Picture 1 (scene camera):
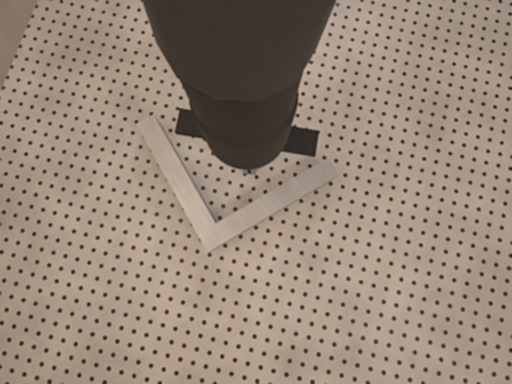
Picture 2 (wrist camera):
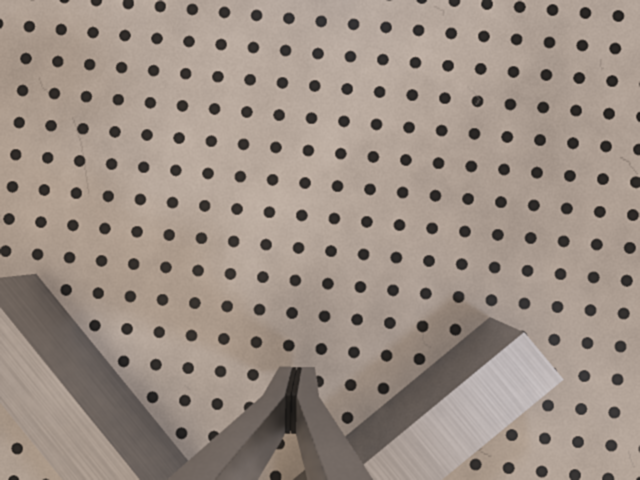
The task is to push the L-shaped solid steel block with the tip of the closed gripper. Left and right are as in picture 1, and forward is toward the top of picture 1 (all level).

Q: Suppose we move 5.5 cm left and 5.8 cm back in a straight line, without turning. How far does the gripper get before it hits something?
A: About 5.5 cm
